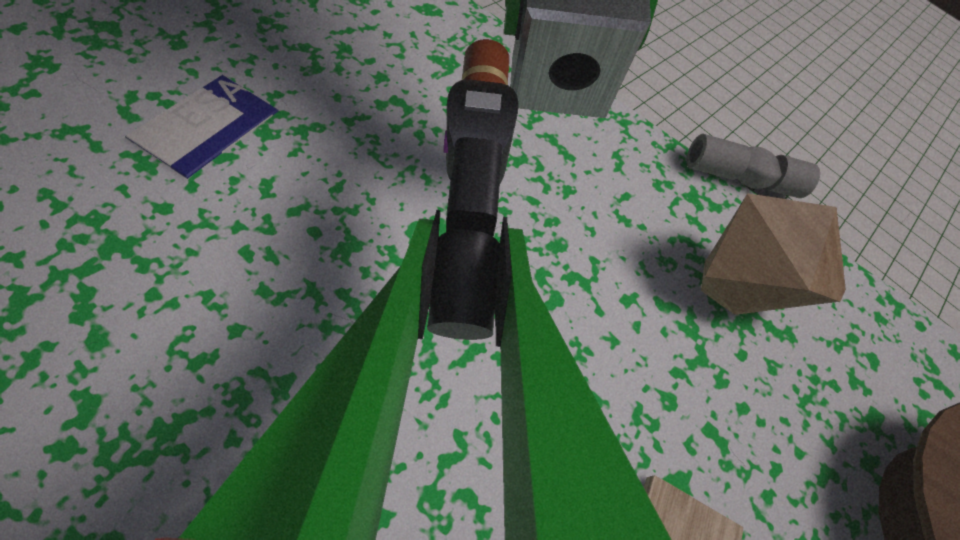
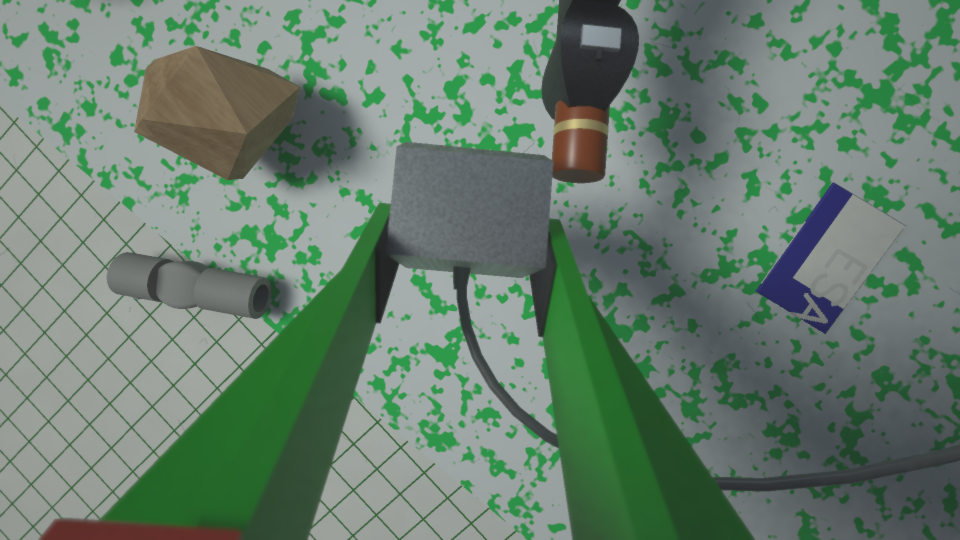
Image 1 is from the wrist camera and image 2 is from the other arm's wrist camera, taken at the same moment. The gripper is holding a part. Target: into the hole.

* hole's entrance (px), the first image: [574, 72]
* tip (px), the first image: [487, 56]
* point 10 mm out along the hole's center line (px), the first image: [573, 97]
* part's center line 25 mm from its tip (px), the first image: [480, 120]
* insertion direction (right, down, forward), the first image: [0.08, -0.93, 0.36]
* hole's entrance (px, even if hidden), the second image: [470, 169]
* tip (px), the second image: [577, 176]
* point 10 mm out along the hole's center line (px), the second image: [473, 134]
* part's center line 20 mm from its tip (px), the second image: [582, 104]
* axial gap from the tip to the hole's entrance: 0.0002 m
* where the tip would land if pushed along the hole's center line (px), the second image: [577, 177]
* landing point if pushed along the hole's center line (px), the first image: [487, 55]

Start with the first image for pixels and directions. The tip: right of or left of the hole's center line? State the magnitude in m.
0.0282 m left

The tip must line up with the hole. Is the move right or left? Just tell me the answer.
right

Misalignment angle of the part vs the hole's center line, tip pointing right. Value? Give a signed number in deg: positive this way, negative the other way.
0

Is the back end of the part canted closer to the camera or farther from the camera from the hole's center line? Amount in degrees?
0 deg

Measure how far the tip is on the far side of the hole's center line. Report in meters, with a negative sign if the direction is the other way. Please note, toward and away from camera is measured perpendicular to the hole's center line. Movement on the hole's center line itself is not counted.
-0.0062

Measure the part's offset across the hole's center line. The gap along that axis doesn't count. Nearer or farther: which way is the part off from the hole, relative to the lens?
Nearer

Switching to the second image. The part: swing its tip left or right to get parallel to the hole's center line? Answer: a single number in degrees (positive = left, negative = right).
0
